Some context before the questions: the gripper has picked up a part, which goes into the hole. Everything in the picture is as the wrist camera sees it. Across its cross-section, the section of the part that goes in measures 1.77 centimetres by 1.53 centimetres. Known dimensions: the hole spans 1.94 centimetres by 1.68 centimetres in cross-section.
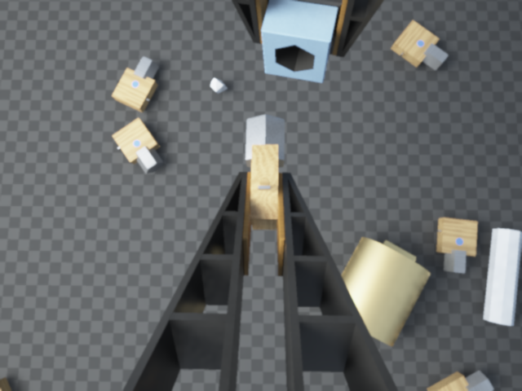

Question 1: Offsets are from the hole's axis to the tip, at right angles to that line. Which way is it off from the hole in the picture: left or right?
Left
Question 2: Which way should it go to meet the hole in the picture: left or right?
Right
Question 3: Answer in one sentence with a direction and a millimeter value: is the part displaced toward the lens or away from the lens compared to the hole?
It is displaced 6 mm away from the lens.
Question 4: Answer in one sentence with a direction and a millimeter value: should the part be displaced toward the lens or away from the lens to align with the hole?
It should be displaced 6 mm toward the lens.
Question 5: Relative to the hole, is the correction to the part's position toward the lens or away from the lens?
Toward the lens
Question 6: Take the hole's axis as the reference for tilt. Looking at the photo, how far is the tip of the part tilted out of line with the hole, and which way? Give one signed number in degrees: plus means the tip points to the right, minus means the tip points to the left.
-12°
